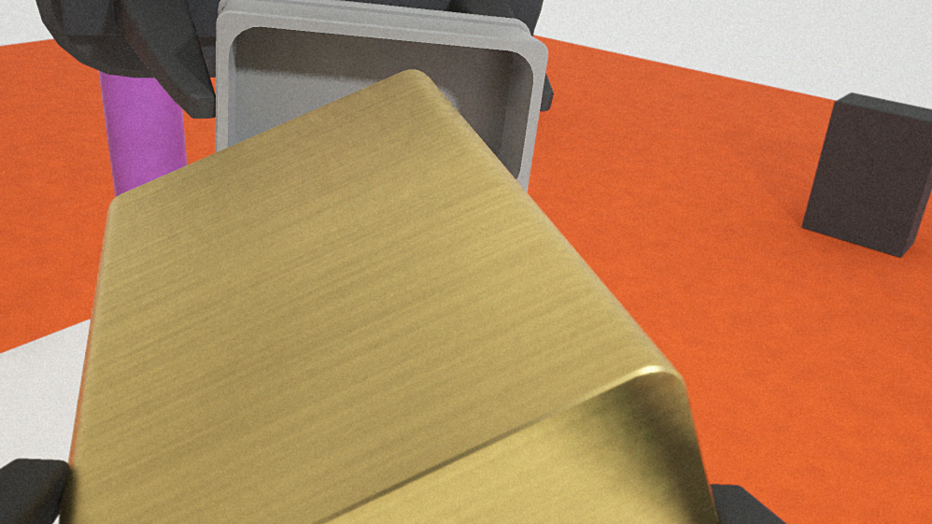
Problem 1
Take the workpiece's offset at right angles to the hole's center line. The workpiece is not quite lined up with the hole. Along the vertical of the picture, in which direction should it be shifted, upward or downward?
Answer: Upward
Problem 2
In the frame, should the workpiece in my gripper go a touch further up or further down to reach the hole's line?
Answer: up
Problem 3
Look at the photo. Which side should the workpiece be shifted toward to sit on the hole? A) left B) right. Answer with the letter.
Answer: B
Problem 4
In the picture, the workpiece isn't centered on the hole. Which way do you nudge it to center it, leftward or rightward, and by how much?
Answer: Rightward, 16.9 mm
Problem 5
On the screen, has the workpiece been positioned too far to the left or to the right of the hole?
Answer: It has been positioned too far to the left.
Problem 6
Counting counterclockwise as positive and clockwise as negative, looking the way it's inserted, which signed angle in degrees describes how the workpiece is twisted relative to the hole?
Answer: 27°
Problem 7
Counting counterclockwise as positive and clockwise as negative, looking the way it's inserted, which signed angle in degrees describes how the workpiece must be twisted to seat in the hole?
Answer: -27°
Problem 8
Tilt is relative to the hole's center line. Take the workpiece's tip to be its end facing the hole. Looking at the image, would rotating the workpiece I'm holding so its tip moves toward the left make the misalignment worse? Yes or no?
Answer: Yes
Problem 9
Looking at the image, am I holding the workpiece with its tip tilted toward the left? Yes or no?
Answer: Yes
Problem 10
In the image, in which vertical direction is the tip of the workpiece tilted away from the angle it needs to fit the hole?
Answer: Up
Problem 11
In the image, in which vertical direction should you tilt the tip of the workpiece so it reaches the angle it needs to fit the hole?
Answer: Down
